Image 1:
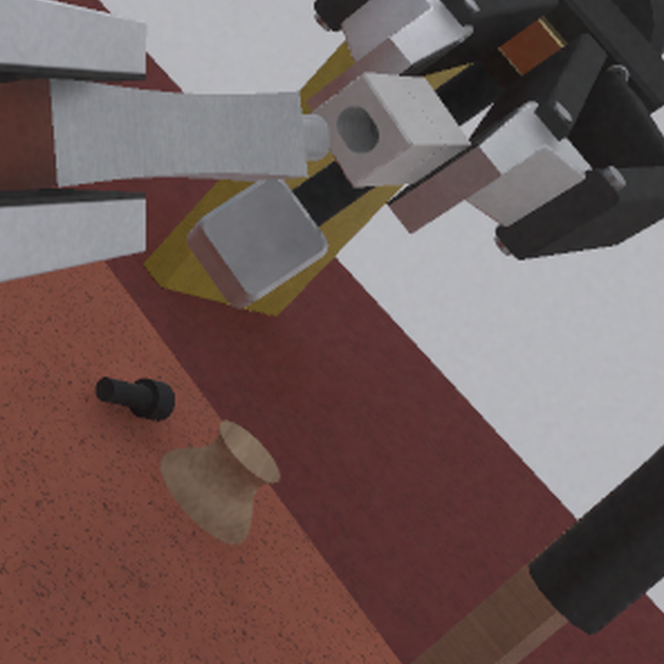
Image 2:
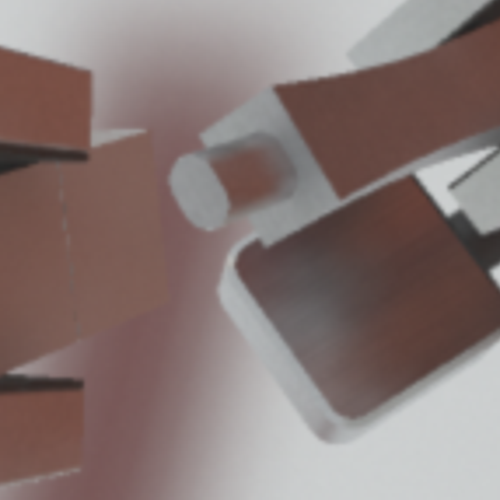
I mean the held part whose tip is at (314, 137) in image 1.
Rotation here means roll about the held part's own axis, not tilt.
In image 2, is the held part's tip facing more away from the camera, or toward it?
toward
